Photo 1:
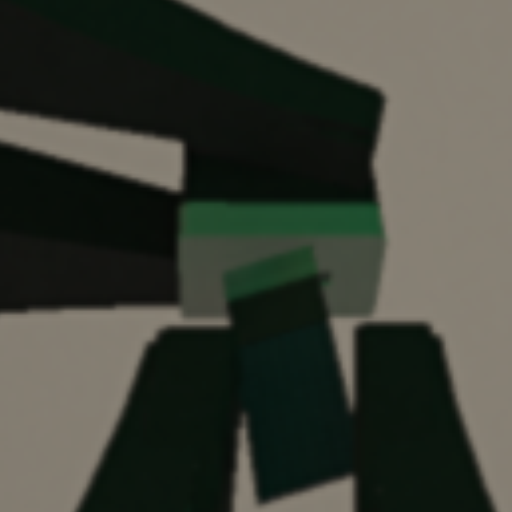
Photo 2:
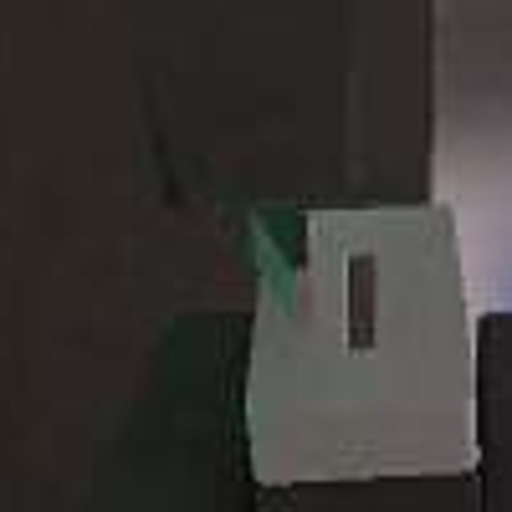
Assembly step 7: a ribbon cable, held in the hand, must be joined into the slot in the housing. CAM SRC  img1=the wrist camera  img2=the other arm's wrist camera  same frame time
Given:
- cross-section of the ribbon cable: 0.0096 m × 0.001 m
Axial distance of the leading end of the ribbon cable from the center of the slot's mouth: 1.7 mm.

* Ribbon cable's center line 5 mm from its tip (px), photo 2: (277, 219)
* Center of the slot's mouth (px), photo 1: (282, 279)
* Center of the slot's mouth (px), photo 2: (360, 297)
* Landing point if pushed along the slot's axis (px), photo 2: (285, 317)
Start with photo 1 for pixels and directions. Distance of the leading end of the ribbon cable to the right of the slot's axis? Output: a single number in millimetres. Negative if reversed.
-1.3
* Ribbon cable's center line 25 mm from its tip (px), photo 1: (308, 472)
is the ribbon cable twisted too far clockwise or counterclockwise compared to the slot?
counterclockwise
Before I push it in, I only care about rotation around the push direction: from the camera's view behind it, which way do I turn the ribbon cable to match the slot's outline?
Clockwise
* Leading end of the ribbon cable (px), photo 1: (268, 261)
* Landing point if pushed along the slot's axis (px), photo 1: (267, 249)
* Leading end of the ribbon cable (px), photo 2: (283, 295)
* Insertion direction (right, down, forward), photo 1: [-0.13, -0.66, 0.74]
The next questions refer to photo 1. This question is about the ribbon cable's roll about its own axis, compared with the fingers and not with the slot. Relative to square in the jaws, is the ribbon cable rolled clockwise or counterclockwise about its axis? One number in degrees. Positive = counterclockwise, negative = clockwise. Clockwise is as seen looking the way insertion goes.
+12
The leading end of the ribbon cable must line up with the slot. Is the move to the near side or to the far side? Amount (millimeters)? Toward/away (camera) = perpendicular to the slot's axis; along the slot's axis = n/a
Far side, 4.7 mm
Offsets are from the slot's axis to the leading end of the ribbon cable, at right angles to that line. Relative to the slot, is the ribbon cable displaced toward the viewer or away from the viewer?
Toward the viewer
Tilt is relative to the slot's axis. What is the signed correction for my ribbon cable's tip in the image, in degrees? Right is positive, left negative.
6°
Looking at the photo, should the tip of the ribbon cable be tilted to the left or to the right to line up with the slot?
To the right.
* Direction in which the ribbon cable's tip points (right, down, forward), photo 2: [0.02, 0.92, 0.39]
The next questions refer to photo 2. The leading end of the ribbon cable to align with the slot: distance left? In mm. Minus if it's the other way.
-4.7
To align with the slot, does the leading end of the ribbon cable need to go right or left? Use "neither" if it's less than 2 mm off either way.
Right
